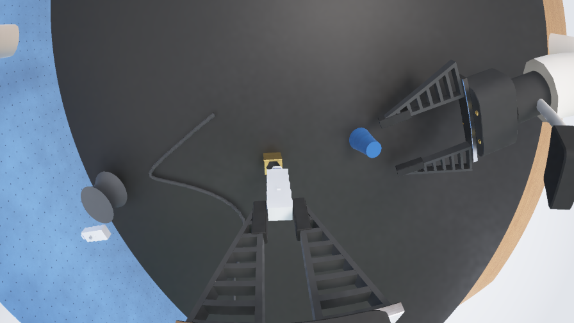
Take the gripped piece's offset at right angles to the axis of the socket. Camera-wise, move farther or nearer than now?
Nearer

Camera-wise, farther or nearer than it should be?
Farther

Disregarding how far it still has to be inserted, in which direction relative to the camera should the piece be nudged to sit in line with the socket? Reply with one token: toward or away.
toward

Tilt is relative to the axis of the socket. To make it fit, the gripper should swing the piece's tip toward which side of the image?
Left

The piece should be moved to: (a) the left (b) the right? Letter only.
a

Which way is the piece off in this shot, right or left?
It's off to the right.

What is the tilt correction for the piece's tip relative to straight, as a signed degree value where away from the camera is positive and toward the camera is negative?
+3°
